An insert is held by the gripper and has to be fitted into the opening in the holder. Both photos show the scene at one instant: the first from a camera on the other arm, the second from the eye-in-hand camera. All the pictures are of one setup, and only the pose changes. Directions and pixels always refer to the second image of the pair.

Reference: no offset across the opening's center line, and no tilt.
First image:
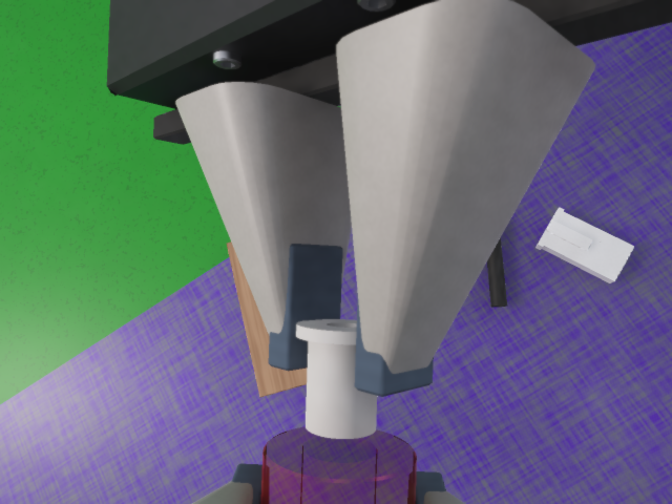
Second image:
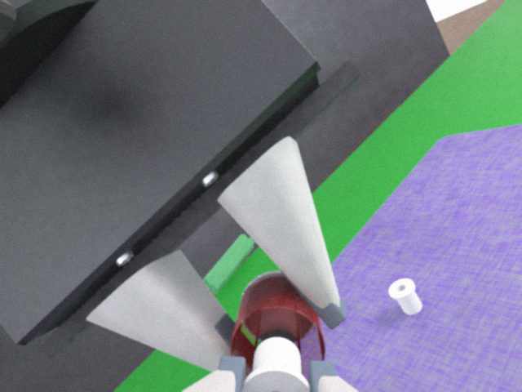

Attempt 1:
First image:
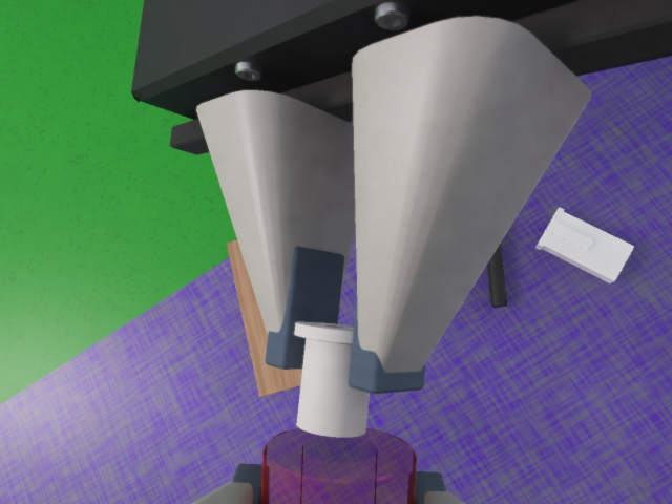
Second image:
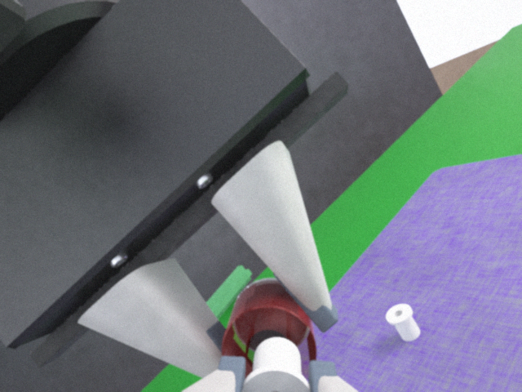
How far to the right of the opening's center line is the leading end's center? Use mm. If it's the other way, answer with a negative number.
+2.3
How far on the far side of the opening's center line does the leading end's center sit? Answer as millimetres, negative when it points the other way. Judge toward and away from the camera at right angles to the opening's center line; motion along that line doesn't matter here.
+0.1
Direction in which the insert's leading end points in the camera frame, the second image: [0.06, -0.18, 0.98]

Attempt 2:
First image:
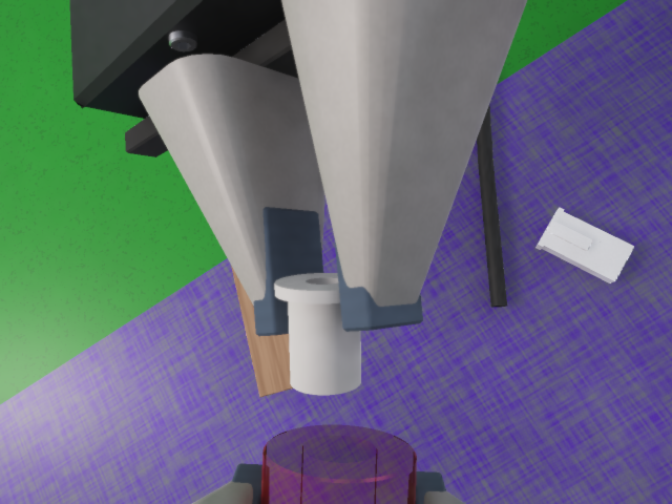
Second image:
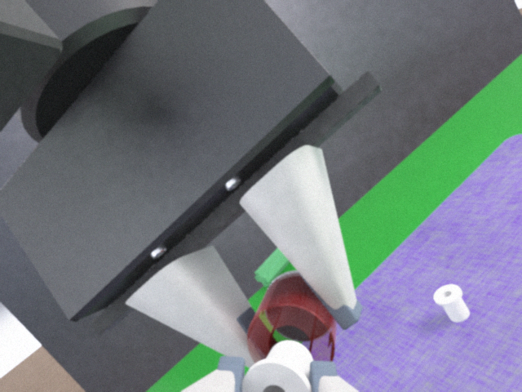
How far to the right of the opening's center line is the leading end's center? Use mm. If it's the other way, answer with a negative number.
+1.5
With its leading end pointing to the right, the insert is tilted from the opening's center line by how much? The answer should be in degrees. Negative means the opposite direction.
+4.9
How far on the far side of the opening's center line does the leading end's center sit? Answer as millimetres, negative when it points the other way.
-2.3
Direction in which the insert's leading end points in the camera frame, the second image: [0.27, -0.06, 0.96]

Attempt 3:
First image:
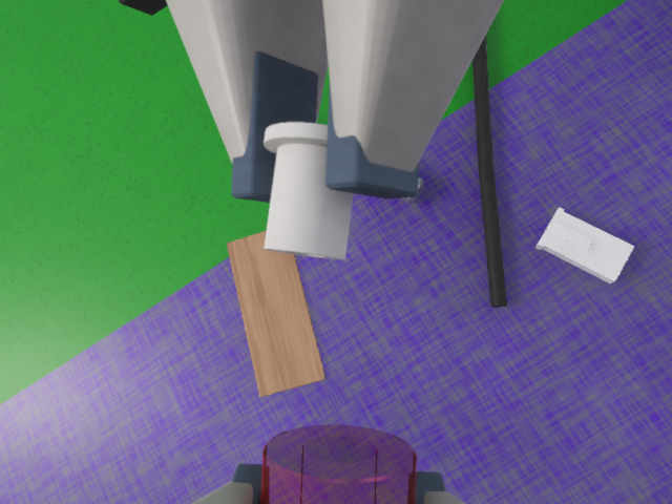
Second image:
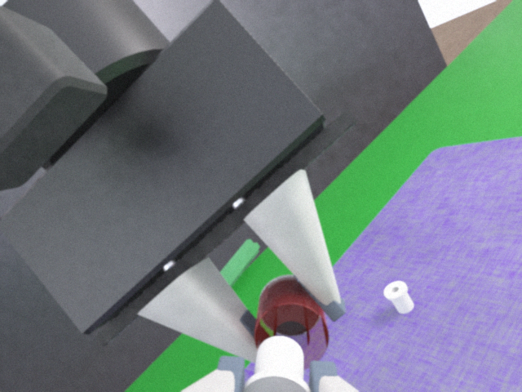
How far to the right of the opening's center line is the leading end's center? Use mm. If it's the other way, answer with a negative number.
-3.4
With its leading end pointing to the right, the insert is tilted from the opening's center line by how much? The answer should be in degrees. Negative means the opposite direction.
+2.3
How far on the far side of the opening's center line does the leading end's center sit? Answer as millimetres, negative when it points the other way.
-13.1
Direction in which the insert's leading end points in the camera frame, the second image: [0.09, -0.27, 0.96]

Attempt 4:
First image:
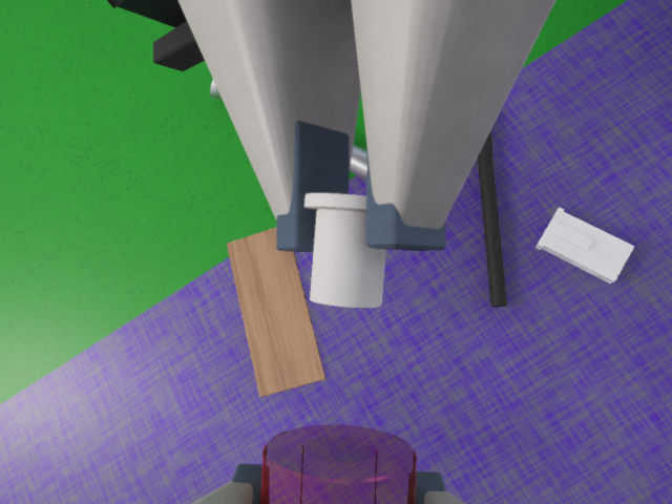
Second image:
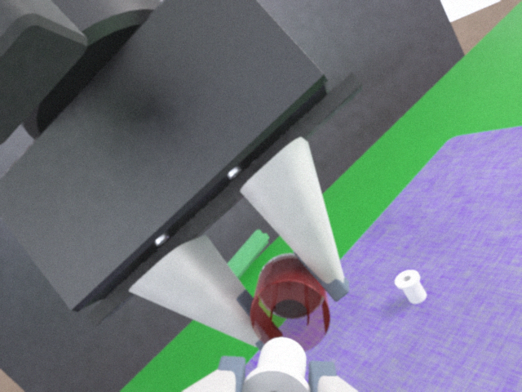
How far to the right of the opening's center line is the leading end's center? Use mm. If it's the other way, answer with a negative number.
-1.2
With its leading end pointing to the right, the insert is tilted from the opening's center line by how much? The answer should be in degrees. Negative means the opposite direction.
+3.4
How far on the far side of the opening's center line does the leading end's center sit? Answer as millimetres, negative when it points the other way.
-1.1
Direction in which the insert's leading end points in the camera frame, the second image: [0.15, -0.19, 0.97]

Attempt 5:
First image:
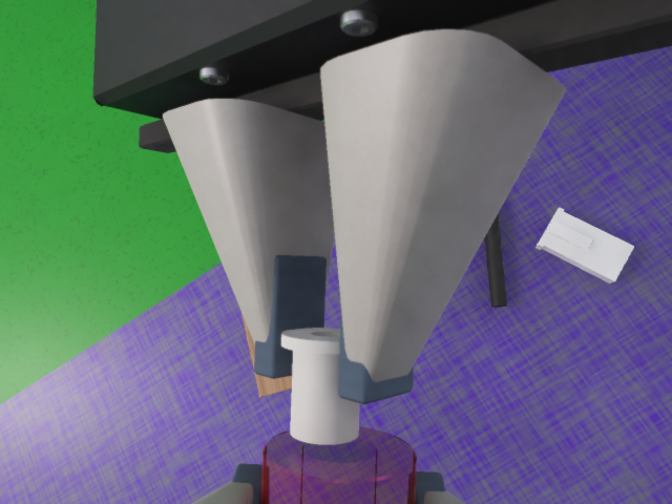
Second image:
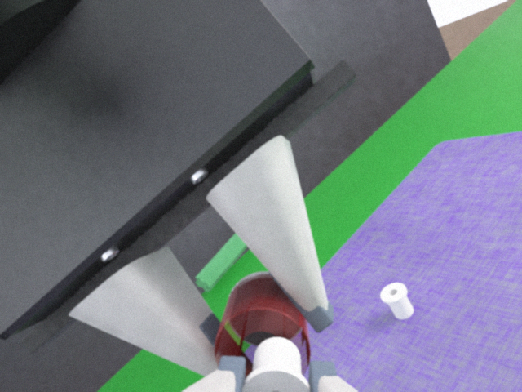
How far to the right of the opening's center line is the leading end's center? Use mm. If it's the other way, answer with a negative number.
+4.1
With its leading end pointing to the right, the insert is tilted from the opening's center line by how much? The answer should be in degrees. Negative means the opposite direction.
0.0
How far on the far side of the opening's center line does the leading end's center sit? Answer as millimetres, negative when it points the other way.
+0.2
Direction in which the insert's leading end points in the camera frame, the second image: [0.06, -0.18, 0.98]
